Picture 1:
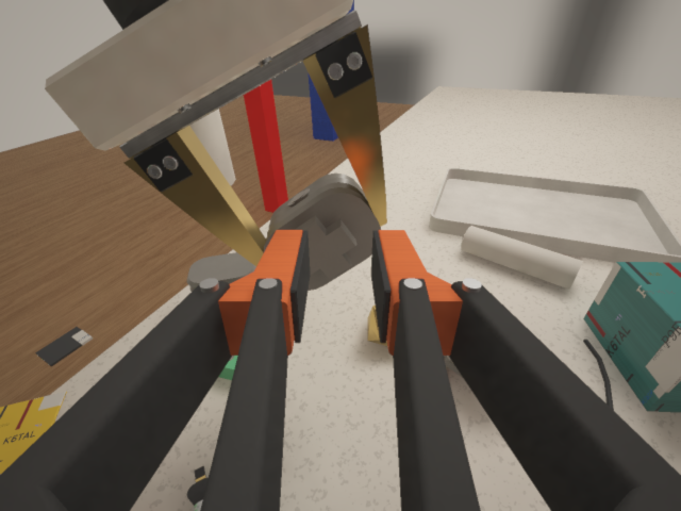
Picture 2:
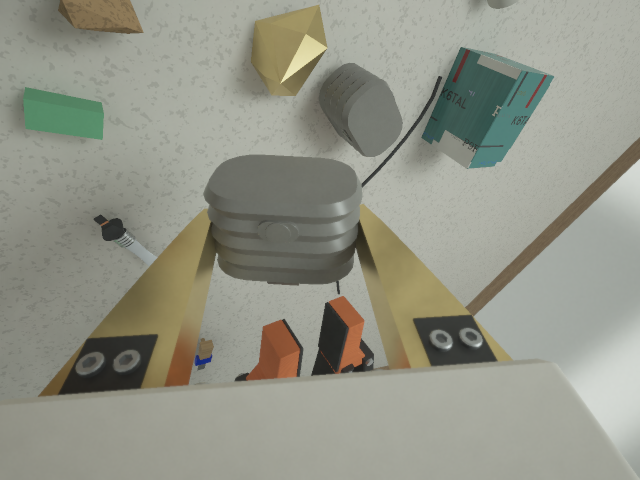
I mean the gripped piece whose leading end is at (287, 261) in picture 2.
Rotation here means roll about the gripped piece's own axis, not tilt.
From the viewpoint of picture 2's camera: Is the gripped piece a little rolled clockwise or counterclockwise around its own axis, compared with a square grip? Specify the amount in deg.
8.8 degrees clockwise

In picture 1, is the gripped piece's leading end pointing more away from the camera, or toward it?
Toward

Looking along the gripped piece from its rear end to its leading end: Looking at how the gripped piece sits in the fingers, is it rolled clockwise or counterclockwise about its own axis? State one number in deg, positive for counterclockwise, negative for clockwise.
-8.8

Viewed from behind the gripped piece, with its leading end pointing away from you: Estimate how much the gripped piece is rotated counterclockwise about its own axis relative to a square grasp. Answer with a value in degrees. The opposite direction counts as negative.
-8.8
